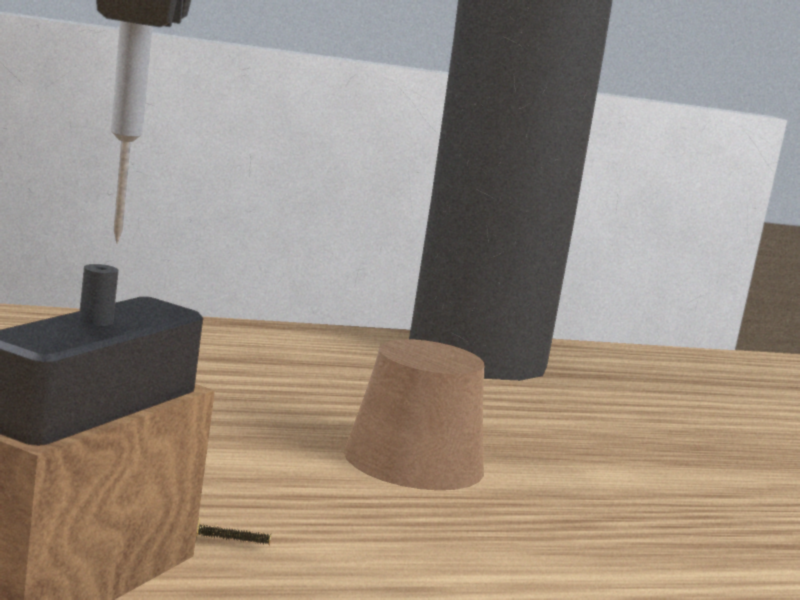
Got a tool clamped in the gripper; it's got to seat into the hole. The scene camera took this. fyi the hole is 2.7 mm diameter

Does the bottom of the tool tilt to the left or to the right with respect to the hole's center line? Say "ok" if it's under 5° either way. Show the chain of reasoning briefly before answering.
Bottom at (116, 243)
50 mm back along its center line: (134, 43)
If it were straight, that would be at (138, 43)
The difference has a component of 3.7 px to the left
At about 4.26 px/mm, that's 3.7 / 4.26 = 0.9 mm
Its tail end leans asin(0.9 / 50) = 1° that way, so its bottom points to the right
=> ok
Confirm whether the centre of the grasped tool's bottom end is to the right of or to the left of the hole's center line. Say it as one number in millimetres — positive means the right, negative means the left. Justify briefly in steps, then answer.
Bottom at (116, 243), hole at (101, 268)
Gap along the axis ≈ 7.1 mm
Pushed straight in, it lands at (114, 270)
Its miss has a component of 12.9 px to the right
Scale that way ≈ 4.06 px/mm
Offset = 12.9 / 4.06 = 3.2 mm
=> +3.2
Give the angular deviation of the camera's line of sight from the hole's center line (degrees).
76
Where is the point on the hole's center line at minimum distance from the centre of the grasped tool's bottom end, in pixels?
(104, 241)
